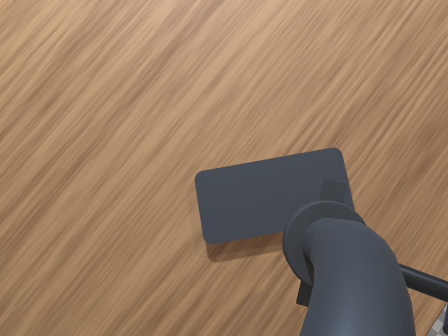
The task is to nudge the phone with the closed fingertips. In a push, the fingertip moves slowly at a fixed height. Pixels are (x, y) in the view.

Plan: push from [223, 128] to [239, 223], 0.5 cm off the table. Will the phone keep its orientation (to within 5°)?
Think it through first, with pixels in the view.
In the view, it goes mostly down.
The center of mass is at [273, 195].
The push's line passes left of the center of mass.
Pushing down, left of the center of mass, turns it counterclockwise.
Answer: No.
